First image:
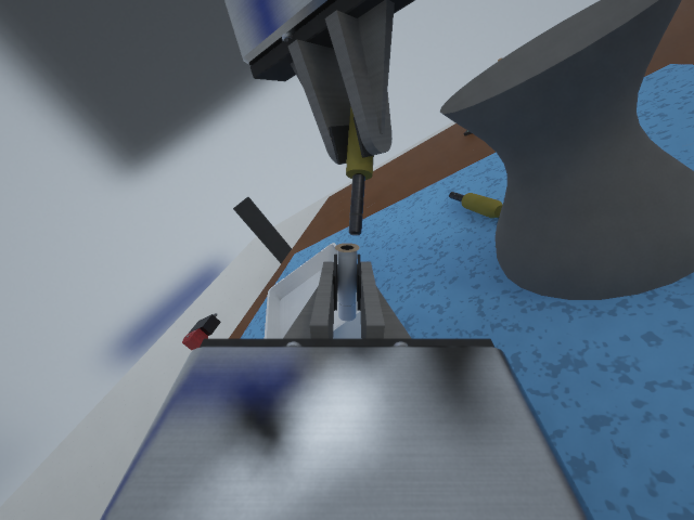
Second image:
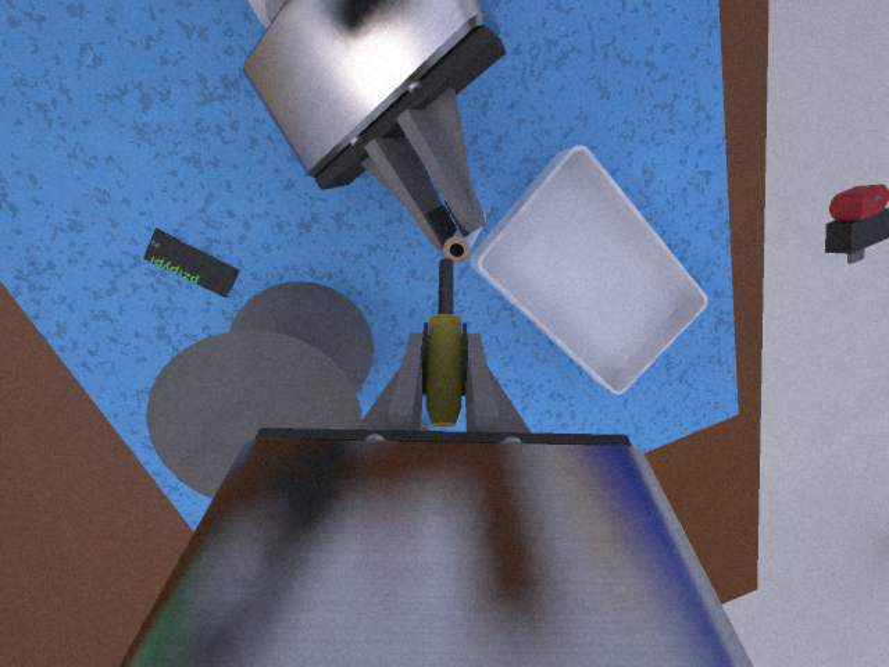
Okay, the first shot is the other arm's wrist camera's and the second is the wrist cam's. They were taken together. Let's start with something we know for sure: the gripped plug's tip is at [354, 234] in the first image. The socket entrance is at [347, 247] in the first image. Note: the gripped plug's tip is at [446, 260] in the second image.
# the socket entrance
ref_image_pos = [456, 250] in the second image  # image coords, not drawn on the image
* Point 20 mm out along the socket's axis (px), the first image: [347, 207]
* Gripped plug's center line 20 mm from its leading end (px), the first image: [357, 194]
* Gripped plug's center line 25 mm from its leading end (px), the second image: [445, 310]
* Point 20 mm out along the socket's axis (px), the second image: [444, 270]
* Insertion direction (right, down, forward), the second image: [0.28, -0.59, 0.75]
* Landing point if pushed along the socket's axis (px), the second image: [450, 254]
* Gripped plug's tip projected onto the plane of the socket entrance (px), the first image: [354, 247]

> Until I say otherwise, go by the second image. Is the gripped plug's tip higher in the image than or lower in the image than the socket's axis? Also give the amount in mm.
2.4 mm lower

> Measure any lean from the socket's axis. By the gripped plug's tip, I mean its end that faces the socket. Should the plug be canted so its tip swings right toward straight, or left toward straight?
Right

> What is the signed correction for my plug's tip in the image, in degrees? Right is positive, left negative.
13°

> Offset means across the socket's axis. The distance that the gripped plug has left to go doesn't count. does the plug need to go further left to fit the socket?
no

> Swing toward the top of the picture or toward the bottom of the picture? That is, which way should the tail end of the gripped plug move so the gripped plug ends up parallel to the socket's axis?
Up

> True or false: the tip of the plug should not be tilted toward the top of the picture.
True

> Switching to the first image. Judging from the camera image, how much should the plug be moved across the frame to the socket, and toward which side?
3.7 mm toward the left

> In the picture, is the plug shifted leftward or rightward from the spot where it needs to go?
It's shifted rightward.
